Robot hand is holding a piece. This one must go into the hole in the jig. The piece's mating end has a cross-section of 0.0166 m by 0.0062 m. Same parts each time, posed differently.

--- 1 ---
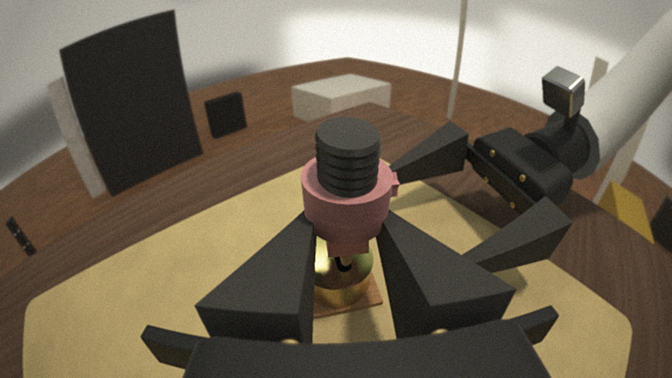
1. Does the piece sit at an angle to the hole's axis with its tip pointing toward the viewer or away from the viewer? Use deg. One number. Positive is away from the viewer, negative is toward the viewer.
0
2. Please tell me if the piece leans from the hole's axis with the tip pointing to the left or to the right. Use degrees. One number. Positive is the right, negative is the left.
0
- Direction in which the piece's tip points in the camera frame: [0.01, 0.80, 0.60]

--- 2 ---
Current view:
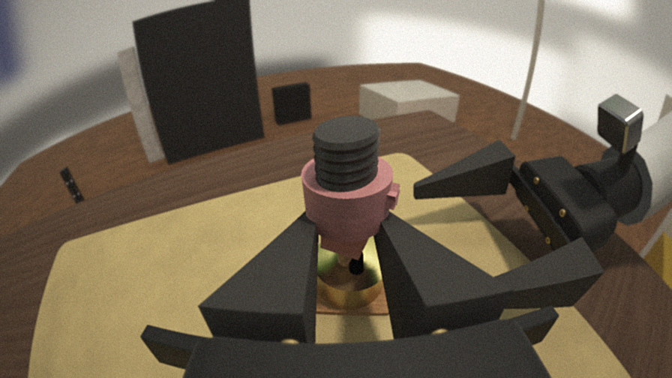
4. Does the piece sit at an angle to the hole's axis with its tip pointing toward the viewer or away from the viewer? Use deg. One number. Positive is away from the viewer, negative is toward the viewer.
-3
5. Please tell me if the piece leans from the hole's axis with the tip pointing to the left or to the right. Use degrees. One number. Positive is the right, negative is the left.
1
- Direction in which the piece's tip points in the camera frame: [0.03, 0.83, 0.56]

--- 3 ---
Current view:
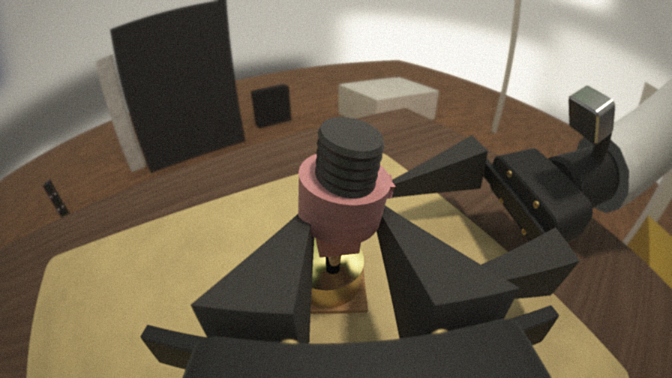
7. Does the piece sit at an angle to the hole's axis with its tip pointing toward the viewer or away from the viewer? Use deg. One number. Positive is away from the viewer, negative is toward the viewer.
0
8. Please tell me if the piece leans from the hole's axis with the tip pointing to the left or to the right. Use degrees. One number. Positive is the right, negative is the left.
-6
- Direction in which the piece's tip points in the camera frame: [-0.11, 0.79, 0.60]

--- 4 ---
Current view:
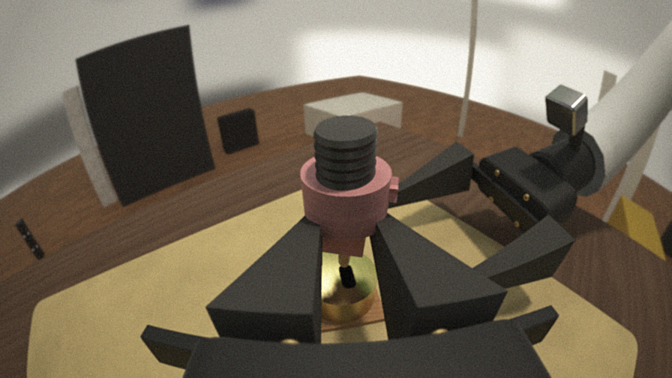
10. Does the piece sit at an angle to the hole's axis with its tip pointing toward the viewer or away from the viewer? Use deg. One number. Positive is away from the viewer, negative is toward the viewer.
0
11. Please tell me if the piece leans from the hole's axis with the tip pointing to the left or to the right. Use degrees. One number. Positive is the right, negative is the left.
0
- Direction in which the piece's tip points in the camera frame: [0.02, 0.84, 0.55]

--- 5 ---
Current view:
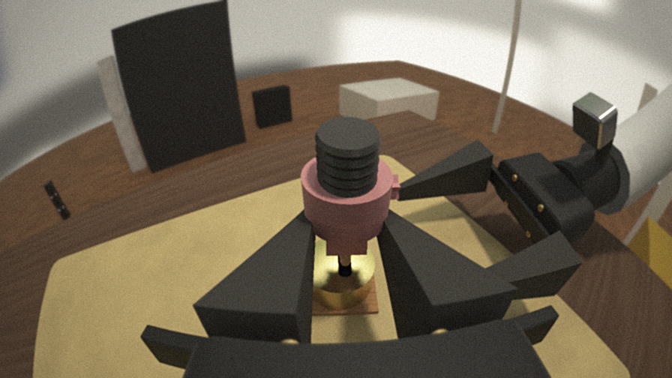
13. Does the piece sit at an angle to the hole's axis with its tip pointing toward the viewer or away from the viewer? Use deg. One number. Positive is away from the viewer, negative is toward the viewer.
0
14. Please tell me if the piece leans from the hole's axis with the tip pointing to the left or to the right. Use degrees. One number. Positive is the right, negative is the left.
0
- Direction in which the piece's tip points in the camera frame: [0.01, 0.80, 0.60]
